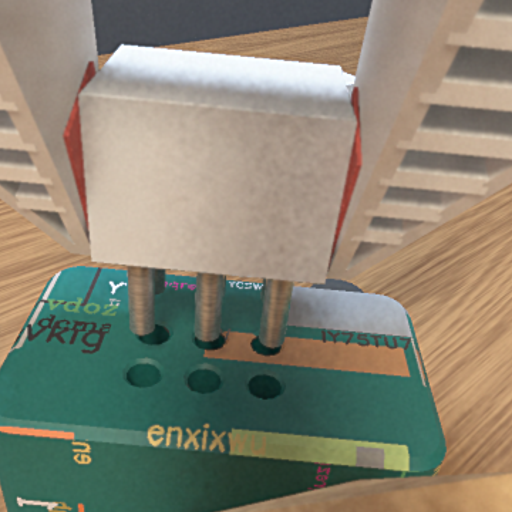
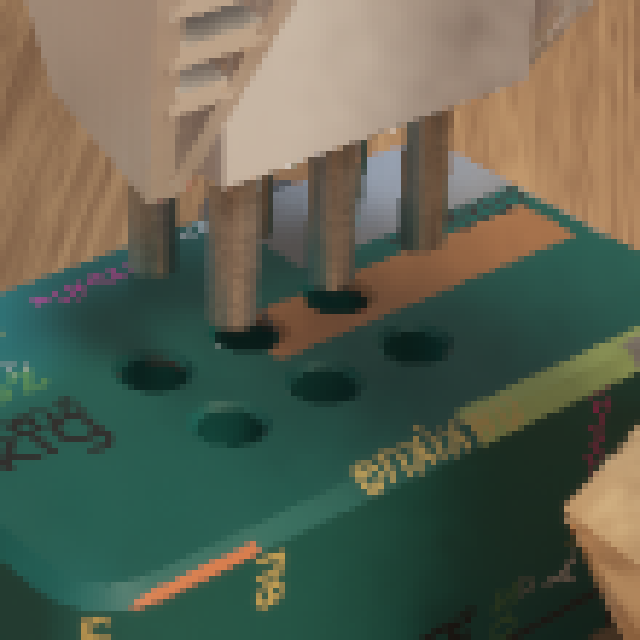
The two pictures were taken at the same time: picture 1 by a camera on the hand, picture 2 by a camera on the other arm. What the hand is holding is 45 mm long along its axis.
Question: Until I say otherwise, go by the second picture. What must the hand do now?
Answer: It's lined up and straight, so push it straight in.
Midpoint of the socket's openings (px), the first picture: [207, 357]
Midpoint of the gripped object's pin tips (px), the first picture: [210, 312]
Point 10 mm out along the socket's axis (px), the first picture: [209, 319]
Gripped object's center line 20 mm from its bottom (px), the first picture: [215, 222]
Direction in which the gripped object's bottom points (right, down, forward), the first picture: [-0.08, 0.82, 0.57]
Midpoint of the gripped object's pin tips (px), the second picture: [288, 252]
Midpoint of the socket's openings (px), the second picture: [285, 356]
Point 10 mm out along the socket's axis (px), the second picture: [288, 269]
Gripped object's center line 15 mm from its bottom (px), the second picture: [293, 113]
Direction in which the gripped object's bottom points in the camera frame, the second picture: [-0.05, 0.84, 0.54]
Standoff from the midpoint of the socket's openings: 11.8 mm
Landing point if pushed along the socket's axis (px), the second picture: [285, 356]
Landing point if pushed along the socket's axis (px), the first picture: [207, 356]
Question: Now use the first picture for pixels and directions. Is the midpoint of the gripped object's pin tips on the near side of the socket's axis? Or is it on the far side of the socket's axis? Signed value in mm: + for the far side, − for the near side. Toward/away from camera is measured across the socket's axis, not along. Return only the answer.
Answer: 0.1
